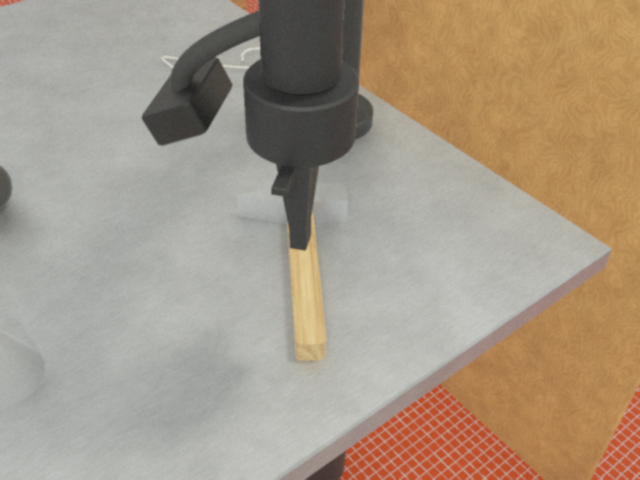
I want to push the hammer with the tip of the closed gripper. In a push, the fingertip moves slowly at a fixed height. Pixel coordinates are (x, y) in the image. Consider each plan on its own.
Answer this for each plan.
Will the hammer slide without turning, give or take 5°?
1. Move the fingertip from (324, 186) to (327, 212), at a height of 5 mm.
No.
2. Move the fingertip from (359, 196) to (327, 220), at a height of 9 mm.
No.
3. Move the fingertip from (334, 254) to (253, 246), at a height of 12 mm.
No.
